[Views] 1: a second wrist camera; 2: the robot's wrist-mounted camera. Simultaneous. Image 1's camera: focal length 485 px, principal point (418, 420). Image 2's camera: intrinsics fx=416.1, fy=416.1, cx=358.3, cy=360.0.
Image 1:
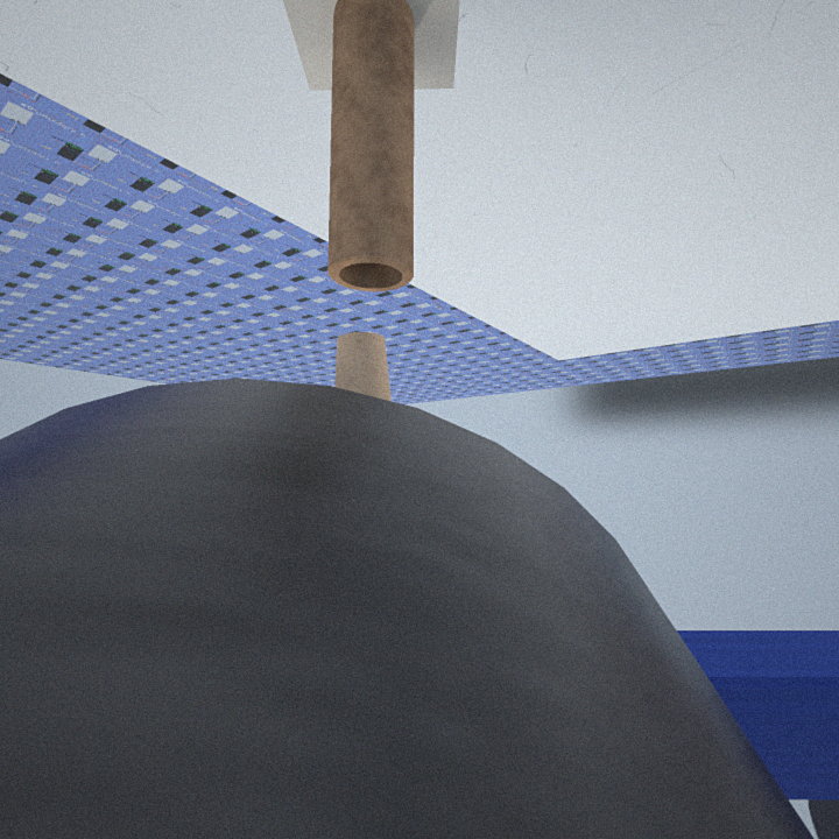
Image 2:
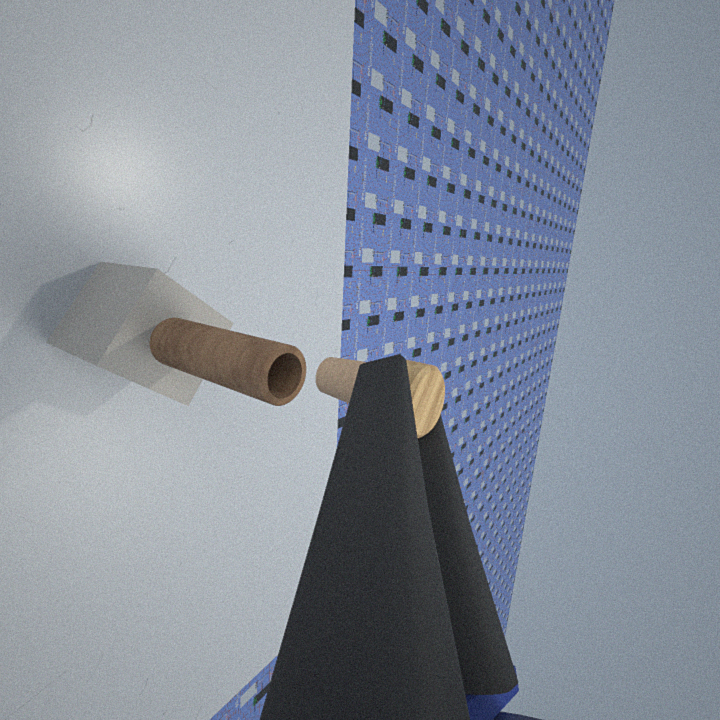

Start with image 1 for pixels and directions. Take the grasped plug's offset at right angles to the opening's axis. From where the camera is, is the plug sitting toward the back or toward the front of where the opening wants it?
back

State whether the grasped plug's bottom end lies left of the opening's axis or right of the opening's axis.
left

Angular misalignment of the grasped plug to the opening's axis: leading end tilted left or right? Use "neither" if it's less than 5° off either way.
neither

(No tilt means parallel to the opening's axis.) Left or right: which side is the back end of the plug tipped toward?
Right
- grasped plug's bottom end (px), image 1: (361, 339)
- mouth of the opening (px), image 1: (371, 276)
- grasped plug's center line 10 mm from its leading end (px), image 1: (362, 385)
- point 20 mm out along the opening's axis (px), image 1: (370, 372)
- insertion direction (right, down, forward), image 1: [0.00, -0.99, 0.11]
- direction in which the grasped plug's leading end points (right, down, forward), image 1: [-0.04, -0.99, 0.12]
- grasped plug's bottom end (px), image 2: (328, 375)
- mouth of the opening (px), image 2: (285, 375)
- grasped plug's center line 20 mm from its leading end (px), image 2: (389, 391)
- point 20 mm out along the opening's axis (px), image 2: (340, 392)
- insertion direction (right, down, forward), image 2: [-0.79, -0.19, 0.58]
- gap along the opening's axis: 12 mm
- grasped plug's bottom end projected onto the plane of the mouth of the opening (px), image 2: (296, 366)
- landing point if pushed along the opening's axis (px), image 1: (361, 284)

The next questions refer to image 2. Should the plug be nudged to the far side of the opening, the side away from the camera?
No

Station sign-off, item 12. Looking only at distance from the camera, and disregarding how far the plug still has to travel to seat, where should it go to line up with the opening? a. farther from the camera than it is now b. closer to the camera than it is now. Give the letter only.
b
